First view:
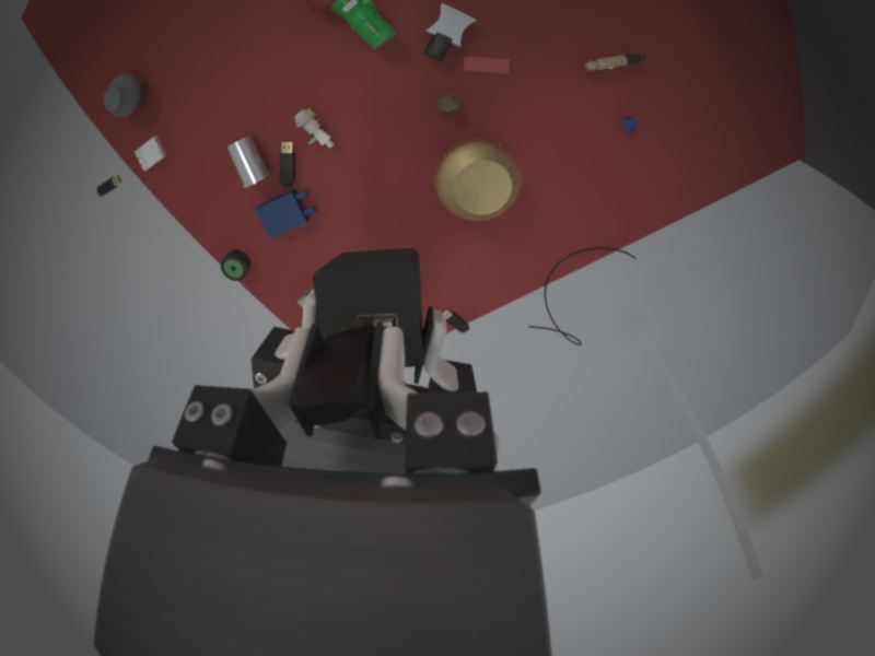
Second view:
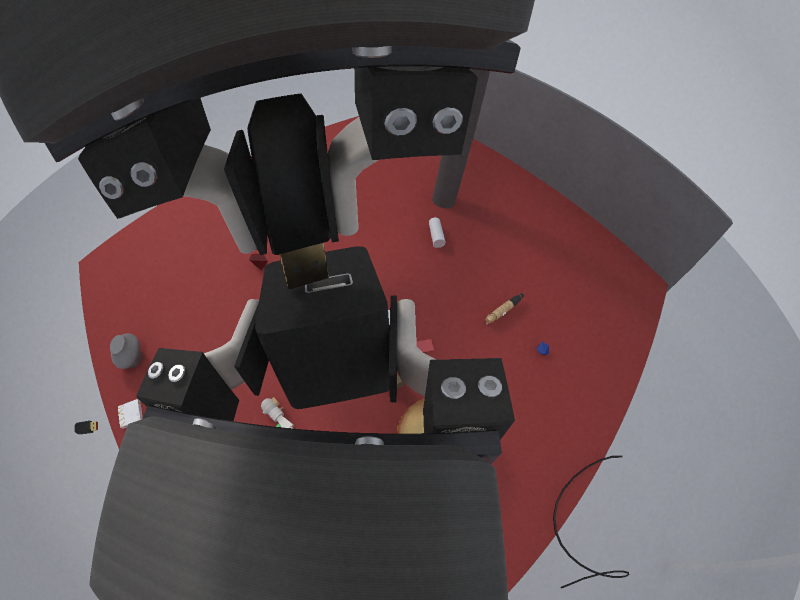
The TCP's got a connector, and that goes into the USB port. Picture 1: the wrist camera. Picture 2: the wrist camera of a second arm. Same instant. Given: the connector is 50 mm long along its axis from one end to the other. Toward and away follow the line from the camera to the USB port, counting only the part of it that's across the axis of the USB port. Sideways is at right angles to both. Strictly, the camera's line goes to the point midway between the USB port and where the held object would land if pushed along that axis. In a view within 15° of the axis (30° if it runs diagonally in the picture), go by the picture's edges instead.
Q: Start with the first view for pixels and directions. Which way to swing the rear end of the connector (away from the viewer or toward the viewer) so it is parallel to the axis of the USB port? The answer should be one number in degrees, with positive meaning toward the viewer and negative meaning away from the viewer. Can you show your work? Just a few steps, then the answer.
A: If it were straight, the connector would be seen about 24° from end-on
It's seen about 24° from end-on
Its rear end leans 24 - 24 = 0°
=> 0
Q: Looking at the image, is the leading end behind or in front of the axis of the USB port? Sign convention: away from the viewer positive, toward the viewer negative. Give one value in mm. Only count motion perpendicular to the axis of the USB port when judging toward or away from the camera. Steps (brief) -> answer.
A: The first view: leading end at [359, 326], USB port at [377, 323]
The second view: leading end at [307, 280], USB port at [328, 282]
Let g be the gap along the axis, d the offset away from the first view's camera, and s the offset to the right in the first view
s ≈ -5.1 mm
In the first view it looks 3.0 mm out along the axis: 0.38 g + 0.92 d + 0.05 s = 3.0
In the second view it looks 1.9 mm out along the axis: 0.84 g - 0.47 d - 0.26 s = 1.9
Solving: g = 2.2 mm, d = 2.6 mm
=> +2.6
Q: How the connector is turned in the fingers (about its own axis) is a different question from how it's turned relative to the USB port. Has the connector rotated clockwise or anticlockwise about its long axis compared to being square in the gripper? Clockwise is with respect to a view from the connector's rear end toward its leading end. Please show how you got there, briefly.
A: Across its leading end, its midline runs from [343, 330] to [376, 322]
Square in the fingers, that would run from [342, 326] to [377, 325]
So it's rolled about 13° anticlockwise
=> anticlockwise
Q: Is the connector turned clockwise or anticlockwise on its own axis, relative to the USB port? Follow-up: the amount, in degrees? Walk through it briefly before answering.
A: Across its leading end, its midline runs from [343, 330] to [376, 322]
Matched to the USB port, that would run from [342, 327] to [377, 325]
So it's rolled about 11° anticlockwise
=> anticlockwise, 11°
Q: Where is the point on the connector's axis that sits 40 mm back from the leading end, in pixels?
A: [332, 389]
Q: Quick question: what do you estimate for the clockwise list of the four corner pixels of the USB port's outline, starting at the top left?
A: [358, 316], [395, 315], [396, 329], [359, 331]
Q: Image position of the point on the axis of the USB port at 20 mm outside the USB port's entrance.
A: [368, 348]
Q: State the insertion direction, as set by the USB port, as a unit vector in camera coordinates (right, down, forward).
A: [-0.03, -0.37, 0.93]
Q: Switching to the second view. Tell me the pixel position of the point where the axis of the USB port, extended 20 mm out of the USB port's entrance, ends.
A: [316, 218]
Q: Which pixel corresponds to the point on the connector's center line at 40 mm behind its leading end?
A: [282, 137]
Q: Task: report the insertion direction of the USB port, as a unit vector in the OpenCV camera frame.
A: [0.03, 0.79, 0.61]
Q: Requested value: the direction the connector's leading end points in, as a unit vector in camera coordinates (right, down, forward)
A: [0.02, 0.80, 0.60]
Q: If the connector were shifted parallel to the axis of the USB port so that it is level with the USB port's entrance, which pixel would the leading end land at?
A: [309, 286]
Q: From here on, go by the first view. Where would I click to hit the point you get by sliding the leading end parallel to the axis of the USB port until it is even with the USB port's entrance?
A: [361, 323]
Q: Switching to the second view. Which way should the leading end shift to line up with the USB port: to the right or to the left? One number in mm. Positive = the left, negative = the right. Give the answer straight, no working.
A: -5.7
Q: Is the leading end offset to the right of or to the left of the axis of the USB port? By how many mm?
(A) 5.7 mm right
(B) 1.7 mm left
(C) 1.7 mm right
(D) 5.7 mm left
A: D
